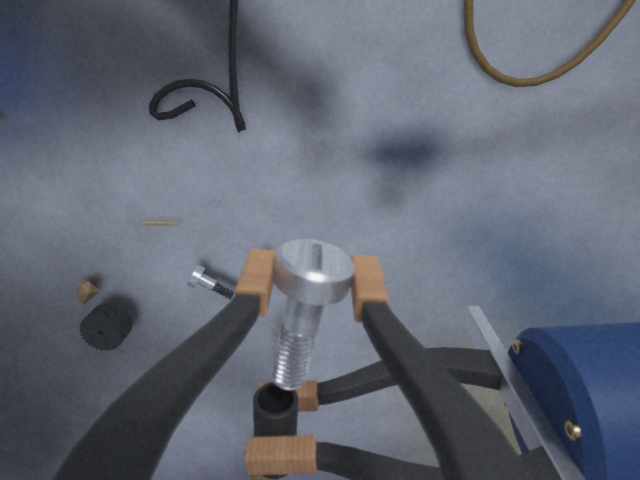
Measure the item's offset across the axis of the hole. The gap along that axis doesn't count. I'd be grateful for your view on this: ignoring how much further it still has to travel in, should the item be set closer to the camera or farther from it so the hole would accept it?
closer
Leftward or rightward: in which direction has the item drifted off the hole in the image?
Rightward
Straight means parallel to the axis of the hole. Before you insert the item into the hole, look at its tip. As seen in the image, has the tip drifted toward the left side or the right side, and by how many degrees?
The left side, 9 degrees
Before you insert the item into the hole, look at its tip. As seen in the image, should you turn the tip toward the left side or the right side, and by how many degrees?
The right side, 9 degrees
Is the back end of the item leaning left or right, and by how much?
Right, 9°
